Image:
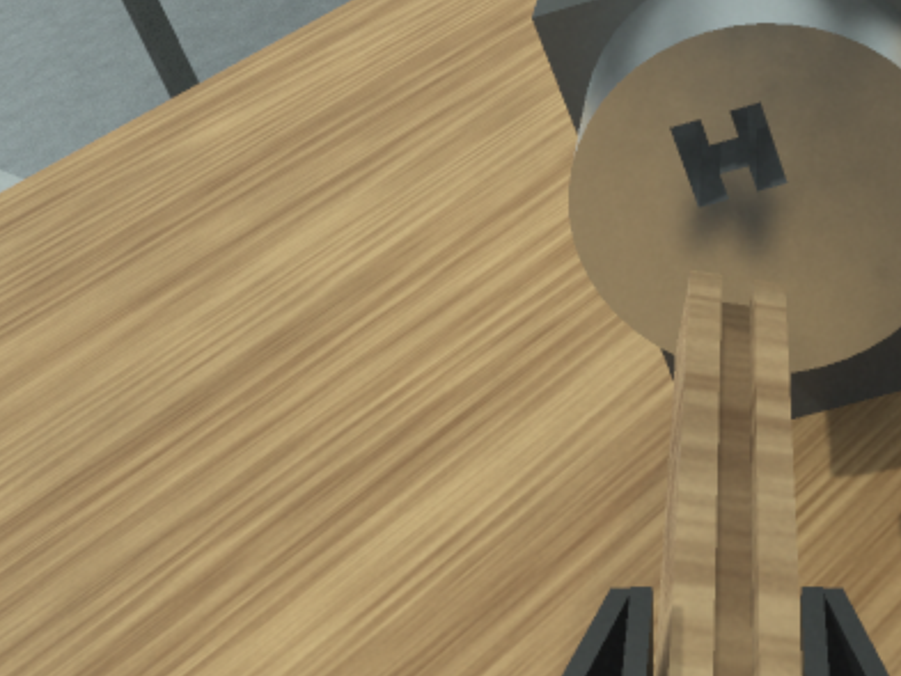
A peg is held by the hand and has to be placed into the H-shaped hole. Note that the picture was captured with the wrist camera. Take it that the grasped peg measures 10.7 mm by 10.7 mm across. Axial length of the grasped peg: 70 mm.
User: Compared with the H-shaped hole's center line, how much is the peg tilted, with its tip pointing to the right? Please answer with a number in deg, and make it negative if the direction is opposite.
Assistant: 0

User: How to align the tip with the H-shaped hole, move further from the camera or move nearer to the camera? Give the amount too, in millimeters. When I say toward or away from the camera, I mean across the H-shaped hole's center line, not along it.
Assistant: Nearer, 14.6 mm

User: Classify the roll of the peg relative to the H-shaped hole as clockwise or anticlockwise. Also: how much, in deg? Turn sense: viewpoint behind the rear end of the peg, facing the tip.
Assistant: Clockwise, 27°
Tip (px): [730, 314]
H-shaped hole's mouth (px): [729, 155]
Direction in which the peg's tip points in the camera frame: [-0.04, -0.41, 0.91]
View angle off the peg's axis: 32°
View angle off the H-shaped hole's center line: 27°
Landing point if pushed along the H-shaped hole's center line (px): [730, 264]
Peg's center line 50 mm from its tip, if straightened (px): [726, 624]
